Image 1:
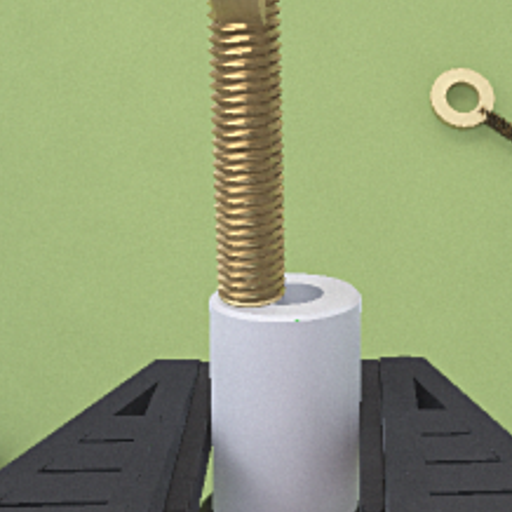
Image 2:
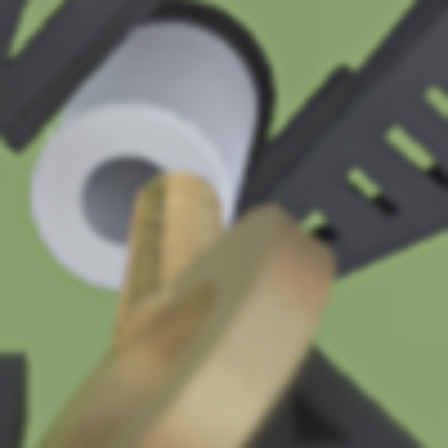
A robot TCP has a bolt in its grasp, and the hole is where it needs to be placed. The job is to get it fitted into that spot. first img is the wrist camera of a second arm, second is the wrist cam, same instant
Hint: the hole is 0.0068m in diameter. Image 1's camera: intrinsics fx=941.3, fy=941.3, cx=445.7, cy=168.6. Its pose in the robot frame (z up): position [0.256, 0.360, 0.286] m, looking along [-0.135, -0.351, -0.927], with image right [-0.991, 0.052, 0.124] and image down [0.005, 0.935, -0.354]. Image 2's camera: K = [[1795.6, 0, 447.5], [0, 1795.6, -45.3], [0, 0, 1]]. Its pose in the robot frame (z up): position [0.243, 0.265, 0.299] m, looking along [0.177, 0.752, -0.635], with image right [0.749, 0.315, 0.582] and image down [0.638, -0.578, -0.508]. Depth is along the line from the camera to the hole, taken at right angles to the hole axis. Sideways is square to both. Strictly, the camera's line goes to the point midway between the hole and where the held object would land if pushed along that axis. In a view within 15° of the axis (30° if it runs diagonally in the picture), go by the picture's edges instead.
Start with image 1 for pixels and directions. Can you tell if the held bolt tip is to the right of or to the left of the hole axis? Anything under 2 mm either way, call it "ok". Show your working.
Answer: Tip at (252, 294), hole at (286, 293)
Gap along the axis ≈ 0.6 mm
Pushed straight in, it lands at (252, 300)
Its miss has a component of 34.1 px to the left
Scale that way ≈ 11.32 px/mm
Offset = 34.1 / 11.32 = 3.0 mm
Final answer: left

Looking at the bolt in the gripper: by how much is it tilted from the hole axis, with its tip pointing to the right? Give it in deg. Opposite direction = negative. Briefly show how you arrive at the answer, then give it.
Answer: Tip at (252, 294)
20 mm back along its center line: (246, 73)
If it were straight, that would be at (250, 67)
The difference has a component of 3.2 px to the left
At about 12.24 px/mm, that's 3.2 / 12.24 = 0.3 mm
Its tail end leans asin(0.3 / 20) = 1° that way, so its tip points to the right
Final answer: 1

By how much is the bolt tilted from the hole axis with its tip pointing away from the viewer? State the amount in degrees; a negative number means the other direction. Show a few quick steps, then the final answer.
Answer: If it were straight, the bolt would be seen about 73° from end-on
It's seen about 64° from end-on
Its tail end leans 73 - 64 = 9° toward the viewer, so its tip points away from the viewer
Final answer: 9

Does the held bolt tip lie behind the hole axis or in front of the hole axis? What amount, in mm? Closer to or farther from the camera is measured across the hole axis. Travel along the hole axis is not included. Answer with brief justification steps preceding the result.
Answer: Image 1: tip at (252, 294), hole at (286, 293)
Image 2: tip at (180, 210), hole at (129, 201)
Let g be the gap along the axis, d the offset away from image 1's camera, and s the offset to the right in image 1
s ≈ -3.0 mm
In image 1 it looks 0.0 mm out along the axis: 0.95 g + 0.3 d + 0.01 s = 0.0
In image 2 it looks -0.6 mm out along the axis: 0.39 g + 0.89 d - 0.24 s = -0.6
Solving: g = 0.6 mm, d = -1.7 mm
Final answer: 1.7 mm in front
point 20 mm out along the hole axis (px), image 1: (285, 73)
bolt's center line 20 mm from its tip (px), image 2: (172, 303)
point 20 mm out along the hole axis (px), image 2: (76, 330)
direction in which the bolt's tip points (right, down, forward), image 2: [-0.12, -0.12, 0.98]
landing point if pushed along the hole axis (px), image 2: (181, 207)

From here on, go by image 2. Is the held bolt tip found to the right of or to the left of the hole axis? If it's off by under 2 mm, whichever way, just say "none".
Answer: right

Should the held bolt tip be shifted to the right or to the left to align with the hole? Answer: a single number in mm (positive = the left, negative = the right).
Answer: 3.4

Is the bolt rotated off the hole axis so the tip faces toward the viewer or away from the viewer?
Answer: away

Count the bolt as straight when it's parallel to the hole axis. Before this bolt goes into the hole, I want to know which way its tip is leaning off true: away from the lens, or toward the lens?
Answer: Away from the lens
